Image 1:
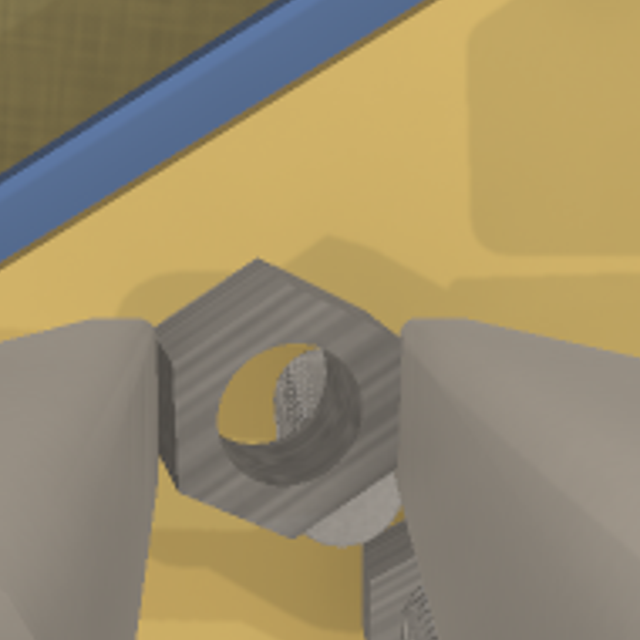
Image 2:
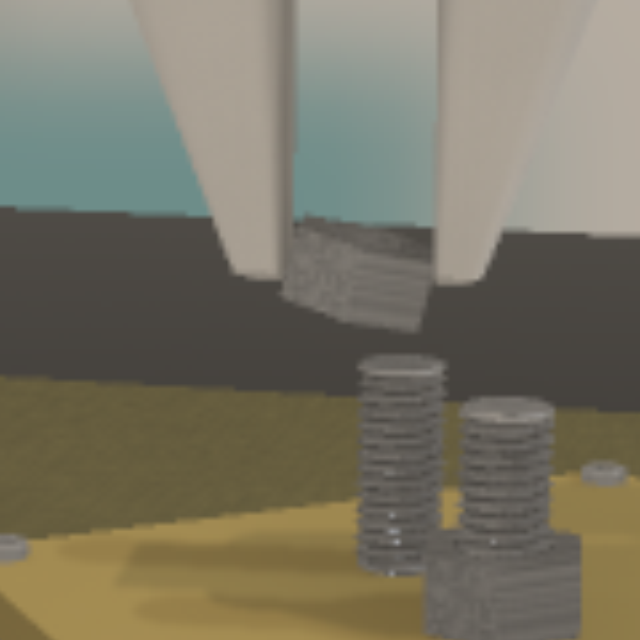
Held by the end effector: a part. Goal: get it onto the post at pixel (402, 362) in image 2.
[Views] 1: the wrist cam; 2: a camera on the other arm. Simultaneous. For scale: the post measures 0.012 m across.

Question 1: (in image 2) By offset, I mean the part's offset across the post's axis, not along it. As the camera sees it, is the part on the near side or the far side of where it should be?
the far side
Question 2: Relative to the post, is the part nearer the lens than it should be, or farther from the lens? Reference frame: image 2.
Farther
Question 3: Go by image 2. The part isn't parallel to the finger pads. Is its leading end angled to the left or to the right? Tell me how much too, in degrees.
left, 14°
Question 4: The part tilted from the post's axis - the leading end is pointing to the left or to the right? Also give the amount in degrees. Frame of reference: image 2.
left, 14°
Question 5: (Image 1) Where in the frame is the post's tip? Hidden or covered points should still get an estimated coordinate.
(342, 492)
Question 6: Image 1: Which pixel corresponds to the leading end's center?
(259, 378)
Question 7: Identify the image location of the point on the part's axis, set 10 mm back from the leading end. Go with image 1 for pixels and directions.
(290, 415)
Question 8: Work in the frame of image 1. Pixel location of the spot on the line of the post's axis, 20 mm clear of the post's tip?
(361, 591)
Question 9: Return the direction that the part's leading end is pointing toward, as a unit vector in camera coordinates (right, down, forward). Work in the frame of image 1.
[-0.24, -0.29, 0.93]
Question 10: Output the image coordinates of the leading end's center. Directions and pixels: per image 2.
(351, 308)
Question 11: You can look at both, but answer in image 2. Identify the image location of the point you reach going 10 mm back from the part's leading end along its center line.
(369, 239)
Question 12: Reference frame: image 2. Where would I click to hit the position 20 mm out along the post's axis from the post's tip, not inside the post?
(404, 214)
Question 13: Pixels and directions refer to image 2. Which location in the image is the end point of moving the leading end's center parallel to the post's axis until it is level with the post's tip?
(350, 341)
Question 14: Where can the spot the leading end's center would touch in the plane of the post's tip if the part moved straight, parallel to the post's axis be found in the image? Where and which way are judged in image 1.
(258, 362)
